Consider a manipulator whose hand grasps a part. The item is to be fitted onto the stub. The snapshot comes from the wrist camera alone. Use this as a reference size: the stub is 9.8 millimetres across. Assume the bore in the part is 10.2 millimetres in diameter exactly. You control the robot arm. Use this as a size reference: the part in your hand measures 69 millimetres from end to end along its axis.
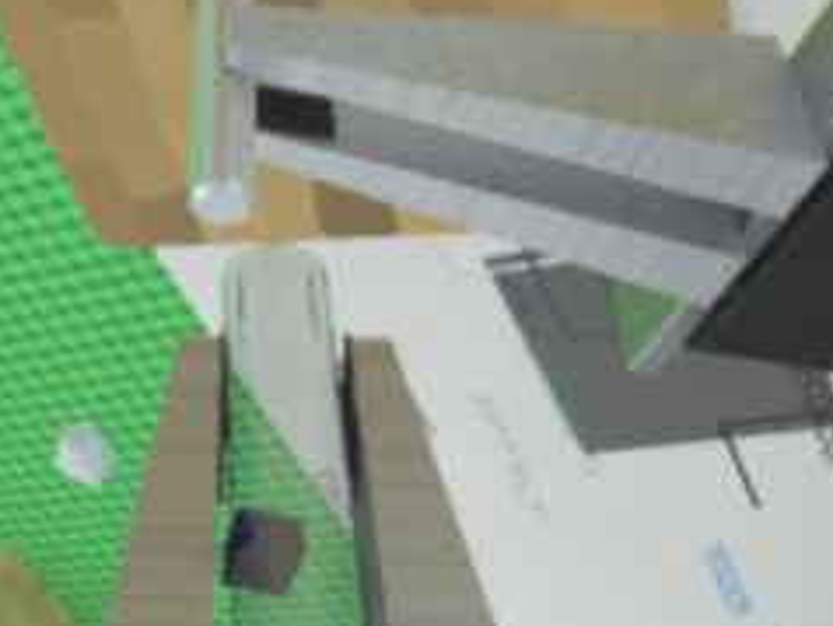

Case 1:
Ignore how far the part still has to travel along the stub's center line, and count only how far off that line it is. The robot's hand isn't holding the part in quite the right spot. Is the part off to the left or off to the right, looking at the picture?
It's off to the right.
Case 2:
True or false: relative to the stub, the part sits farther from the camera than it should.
False
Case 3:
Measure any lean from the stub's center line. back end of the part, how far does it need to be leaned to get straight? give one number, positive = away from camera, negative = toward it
+14°
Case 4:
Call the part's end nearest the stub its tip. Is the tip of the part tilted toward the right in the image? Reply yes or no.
no
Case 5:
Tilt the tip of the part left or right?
Right
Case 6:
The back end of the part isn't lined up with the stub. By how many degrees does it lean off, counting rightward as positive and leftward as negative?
+2°
